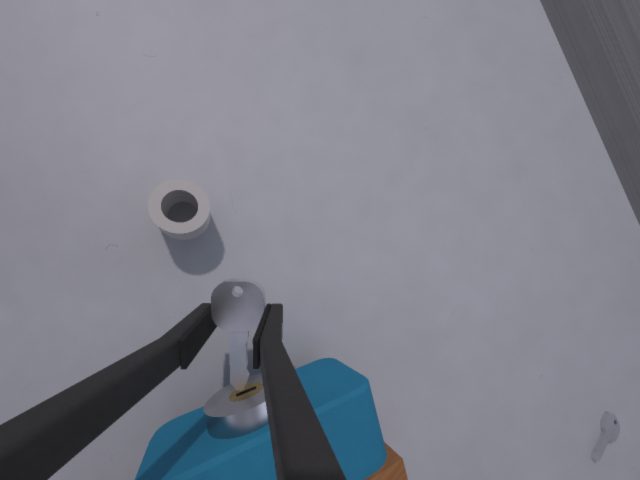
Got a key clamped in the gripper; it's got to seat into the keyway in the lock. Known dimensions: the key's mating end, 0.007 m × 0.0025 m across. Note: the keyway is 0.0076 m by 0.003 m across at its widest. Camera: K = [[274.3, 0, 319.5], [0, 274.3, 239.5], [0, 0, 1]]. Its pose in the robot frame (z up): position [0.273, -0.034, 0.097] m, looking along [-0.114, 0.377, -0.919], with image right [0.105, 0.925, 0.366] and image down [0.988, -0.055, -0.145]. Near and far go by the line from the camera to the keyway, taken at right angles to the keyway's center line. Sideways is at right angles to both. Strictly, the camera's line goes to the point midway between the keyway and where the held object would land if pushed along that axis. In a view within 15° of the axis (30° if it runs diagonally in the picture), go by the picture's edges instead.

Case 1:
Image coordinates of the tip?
[240, 388]
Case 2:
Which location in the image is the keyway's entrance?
[246, 391]
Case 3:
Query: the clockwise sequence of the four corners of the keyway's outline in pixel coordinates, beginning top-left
[235, 394], [255, 386], [256, 388], [236, 397]
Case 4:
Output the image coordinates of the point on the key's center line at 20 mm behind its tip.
[239, 339]
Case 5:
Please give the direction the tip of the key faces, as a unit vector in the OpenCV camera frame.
[-0.02, 0.99, 0.14]
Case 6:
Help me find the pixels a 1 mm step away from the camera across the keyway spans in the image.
1.0
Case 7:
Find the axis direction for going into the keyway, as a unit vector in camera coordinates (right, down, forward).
[0.24, 0.97, -0.06]
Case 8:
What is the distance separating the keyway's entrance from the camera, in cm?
12.3 cm
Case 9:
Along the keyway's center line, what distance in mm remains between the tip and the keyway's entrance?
1.6 mm
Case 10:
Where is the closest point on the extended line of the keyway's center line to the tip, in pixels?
[245, 387]
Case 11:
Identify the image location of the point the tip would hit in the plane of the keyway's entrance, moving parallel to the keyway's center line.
[241, 392]
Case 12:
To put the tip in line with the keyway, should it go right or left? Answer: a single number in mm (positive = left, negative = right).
-1.7
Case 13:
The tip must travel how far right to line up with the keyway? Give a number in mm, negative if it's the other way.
1.7
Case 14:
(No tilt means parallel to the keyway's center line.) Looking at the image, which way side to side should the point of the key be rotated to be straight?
Right
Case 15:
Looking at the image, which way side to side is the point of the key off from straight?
Left
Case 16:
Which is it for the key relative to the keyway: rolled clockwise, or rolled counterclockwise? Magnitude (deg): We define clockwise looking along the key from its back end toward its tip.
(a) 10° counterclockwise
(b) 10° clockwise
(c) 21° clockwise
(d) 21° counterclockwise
c
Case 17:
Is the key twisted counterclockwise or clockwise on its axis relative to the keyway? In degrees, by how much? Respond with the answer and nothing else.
Clockwise, 21°
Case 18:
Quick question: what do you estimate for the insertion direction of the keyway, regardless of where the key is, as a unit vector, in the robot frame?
[0.99, 0.15, 0.00]
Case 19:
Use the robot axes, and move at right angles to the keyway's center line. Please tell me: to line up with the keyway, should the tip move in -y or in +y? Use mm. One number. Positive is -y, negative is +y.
-1.7
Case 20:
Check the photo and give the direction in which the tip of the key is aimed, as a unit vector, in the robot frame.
[0.96, -0.02, -0.28]
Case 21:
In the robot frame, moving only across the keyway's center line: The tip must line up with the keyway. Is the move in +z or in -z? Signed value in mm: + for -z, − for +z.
-0.5
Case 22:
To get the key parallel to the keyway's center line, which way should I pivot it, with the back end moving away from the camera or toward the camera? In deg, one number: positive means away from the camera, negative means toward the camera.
16
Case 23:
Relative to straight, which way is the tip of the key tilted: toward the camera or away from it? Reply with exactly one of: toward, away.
away
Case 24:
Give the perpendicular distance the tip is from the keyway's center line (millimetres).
1.8 mm
